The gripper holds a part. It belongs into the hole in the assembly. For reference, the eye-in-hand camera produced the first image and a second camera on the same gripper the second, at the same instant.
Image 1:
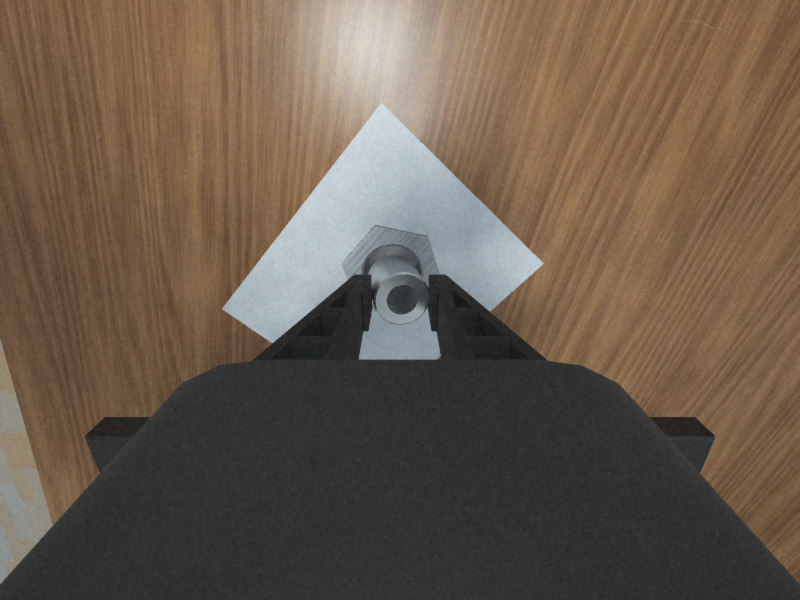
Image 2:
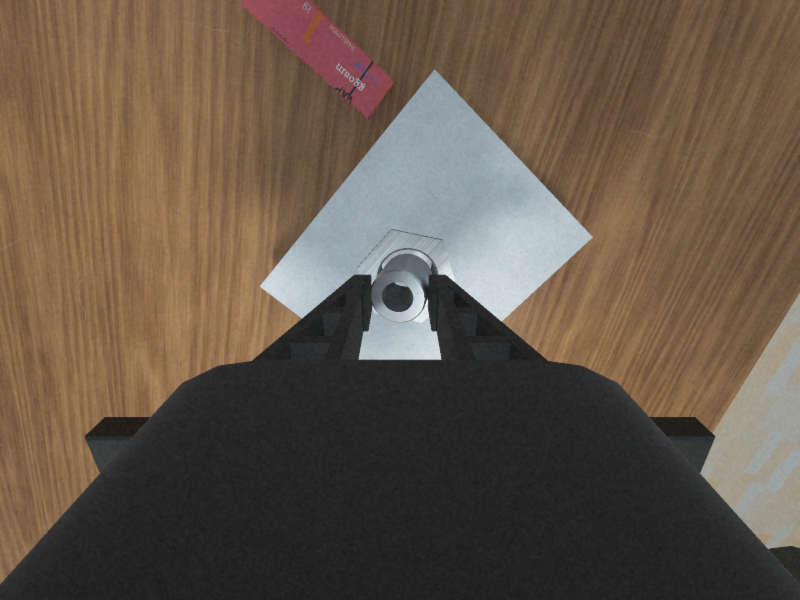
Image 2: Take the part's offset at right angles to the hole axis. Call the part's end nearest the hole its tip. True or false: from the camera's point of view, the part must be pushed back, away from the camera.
True
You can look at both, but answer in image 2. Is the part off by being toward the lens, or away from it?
Toward the lens, 1.1 mm.
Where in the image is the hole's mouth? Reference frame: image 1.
[392, 274]
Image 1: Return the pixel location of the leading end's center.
[392, 279]
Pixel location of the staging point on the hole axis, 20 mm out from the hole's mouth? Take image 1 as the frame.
[391, 294]
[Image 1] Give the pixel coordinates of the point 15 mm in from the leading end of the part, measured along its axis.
[399, 293]
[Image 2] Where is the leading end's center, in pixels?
[407, 278]
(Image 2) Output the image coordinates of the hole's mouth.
[407, 278]
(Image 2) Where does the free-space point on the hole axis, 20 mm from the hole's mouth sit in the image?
[408, 294]
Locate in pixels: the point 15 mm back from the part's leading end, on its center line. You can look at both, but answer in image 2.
[400, 291]
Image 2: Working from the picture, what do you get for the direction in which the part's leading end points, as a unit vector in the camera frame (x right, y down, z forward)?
[0.19, -0.38, 0.91]
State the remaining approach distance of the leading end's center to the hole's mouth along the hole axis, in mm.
3.1 mm
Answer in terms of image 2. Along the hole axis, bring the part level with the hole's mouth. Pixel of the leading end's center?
[407, 275]
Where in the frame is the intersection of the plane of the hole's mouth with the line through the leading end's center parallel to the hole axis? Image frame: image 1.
[392, 276]
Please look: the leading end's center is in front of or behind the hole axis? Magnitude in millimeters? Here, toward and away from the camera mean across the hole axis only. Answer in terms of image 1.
1.1 mm behind
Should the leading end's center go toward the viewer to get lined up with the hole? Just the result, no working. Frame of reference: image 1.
yes
